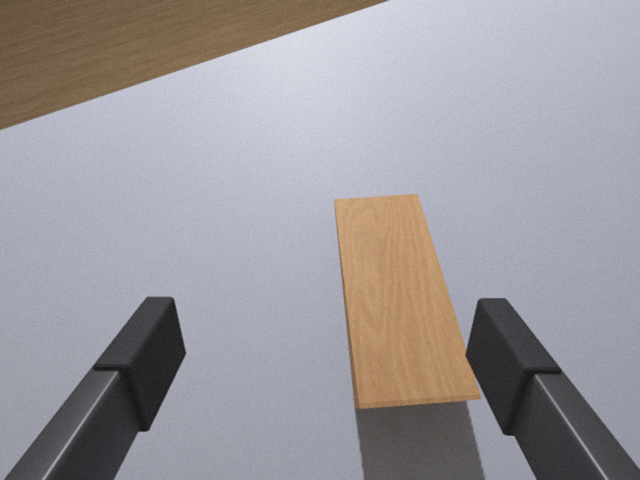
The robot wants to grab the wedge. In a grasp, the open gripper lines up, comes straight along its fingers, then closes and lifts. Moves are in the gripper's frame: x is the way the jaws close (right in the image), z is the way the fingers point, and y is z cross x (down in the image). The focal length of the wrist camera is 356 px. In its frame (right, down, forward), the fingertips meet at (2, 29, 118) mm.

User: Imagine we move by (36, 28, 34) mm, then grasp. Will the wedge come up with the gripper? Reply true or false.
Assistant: true

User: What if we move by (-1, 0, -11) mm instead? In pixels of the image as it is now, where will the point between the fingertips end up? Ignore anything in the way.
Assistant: (321, 350)

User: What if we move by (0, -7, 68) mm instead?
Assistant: (325, 226)
